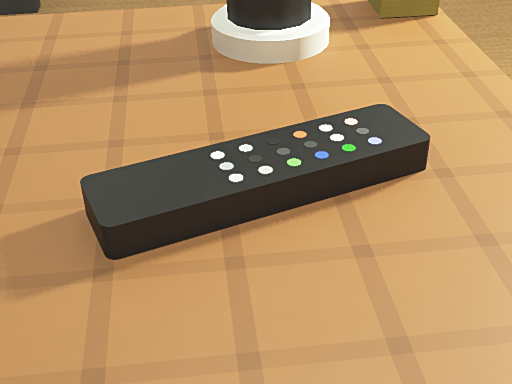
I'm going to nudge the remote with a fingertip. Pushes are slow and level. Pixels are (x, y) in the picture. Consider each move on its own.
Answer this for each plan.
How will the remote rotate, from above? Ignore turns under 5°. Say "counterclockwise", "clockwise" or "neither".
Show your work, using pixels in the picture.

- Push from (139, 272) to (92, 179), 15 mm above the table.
Center of mass: (262, 172)
Looking along the push, its line passes 83 mm left of the center of mass.
Pushing on the left turns it clockwise.
Answer: clockwise

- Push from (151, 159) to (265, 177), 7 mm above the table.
Center of mass: (262, 172)
The line of the push goes through the center of mass.
The fingertip meets that side 47° from head-on, so it slides along it, and the force ends up right of the center of mass.
That turns it counterclockwise.
Answer: counterclockwise
